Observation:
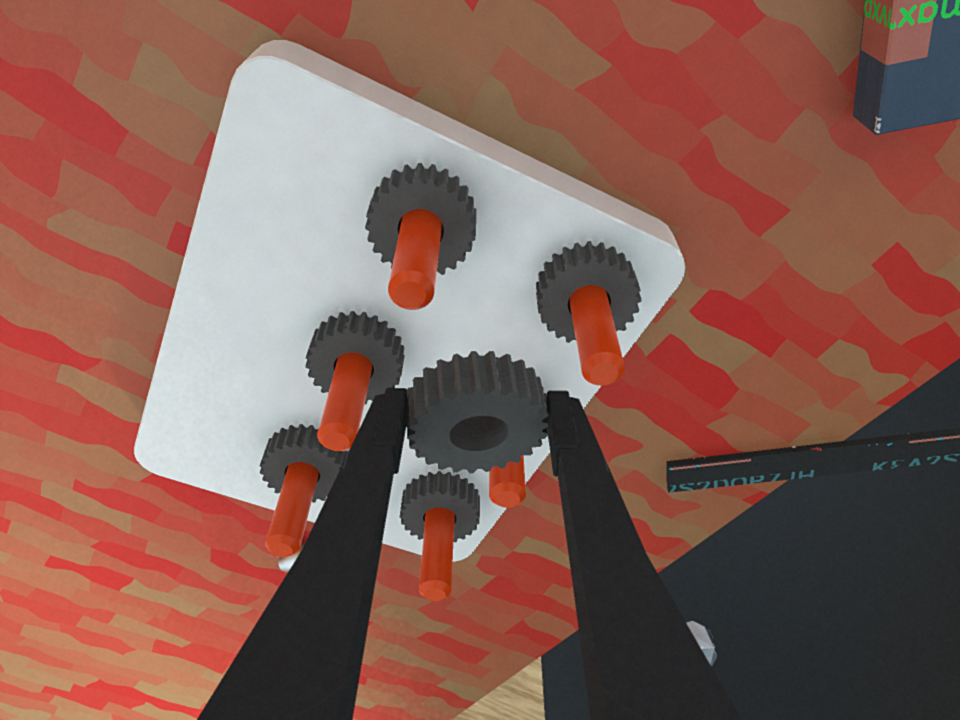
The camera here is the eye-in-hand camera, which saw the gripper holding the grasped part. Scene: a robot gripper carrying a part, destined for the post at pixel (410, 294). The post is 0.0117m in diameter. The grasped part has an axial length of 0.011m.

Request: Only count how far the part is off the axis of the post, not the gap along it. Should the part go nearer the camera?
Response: Yes
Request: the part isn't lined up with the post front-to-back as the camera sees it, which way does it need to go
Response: forward, toward the camera
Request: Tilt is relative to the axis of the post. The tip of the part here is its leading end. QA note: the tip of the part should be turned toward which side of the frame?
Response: Right
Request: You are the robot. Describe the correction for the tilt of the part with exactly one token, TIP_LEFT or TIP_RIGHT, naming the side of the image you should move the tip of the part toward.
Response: TIP_RIGHT
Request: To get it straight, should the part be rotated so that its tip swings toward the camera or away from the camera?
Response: Away from the camera
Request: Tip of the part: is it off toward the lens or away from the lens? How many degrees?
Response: Toward the lens, 10°
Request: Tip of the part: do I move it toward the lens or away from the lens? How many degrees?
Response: Away from the lens, 10°
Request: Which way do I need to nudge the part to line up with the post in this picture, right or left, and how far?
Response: Left, 17.4 mm
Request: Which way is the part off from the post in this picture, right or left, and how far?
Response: Right, 17.4 mm
